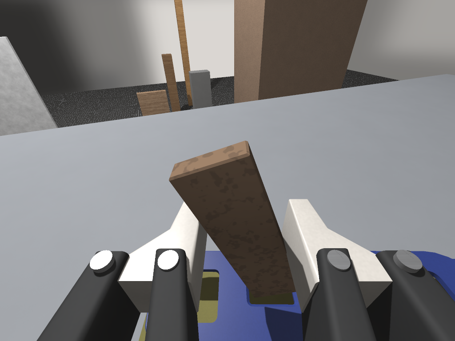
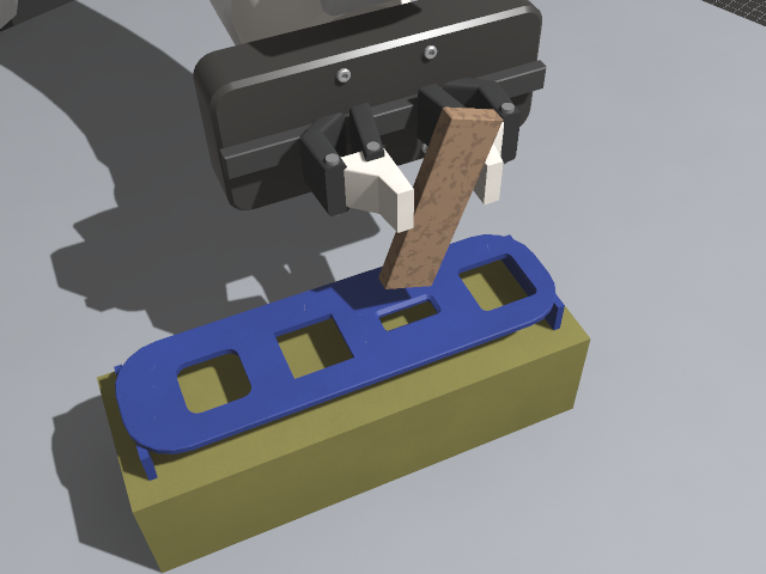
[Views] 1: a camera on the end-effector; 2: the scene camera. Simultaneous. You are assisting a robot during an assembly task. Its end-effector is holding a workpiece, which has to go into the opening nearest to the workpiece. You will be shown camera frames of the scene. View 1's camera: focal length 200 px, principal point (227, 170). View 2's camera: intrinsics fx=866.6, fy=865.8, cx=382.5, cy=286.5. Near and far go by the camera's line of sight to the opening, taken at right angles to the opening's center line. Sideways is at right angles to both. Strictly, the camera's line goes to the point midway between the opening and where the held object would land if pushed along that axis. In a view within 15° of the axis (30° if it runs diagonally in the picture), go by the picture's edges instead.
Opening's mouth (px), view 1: (271, 293)
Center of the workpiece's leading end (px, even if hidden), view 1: (275, 286)
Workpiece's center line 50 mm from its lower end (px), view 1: (239, 218)
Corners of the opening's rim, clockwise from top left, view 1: (248, 284), (291, 285), (295, 303), (249, 303)
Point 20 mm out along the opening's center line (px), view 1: (276, 273)
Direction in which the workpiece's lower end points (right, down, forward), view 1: [0.36, 0.75, 0.56]
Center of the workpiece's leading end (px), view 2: (404, 282)
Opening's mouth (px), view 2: (407, 312)
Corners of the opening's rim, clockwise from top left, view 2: (377, 313), (429, 295), (438, 310), (386, 329)
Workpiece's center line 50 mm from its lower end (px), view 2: (449, 172)
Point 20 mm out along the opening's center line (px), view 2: (408, 277)
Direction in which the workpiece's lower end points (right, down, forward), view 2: [-0.29, 0.75, 0.60]
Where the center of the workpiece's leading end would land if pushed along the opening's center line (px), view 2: (404, 307)
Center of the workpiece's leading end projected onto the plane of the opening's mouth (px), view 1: (272, 300)
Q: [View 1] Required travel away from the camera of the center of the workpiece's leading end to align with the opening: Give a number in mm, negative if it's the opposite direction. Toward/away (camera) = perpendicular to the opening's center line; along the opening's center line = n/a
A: 2.6
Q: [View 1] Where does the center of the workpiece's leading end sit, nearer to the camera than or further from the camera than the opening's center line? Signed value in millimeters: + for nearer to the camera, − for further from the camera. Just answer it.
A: 2.6
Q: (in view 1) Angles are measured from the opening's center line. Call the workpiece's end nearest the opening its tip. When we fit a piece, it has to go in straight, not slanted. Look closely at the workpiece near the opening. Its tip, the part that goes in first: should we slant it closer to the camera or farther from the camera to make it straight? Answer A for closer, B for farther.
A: A
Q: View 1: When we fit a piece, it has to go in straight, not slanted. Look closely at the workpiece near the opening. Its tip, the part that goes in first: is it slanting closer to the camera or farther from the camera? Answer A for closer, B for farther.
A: B
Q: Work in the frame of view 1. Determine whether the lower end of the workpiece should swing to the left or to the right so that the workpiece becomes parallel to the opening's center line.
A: Left
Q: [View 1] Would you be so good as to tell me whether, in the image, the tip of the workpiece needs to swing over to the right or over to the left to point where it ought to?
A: It needs to swing 18° over to the left.
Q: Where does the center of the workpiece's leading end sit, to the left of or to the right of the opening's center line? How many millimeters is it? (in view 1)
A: Right, 1.2 mm
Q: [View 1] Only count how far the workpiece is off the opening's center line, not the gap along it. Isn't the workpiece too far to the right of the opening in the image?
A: Yes
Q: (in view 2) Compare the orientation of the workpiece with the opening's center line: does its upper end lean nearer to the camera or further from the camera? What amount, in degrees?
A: Further, 9 degrees
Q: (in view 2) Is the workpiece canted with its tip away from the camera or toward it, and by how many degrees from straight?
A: Tip toward the camera, 9°
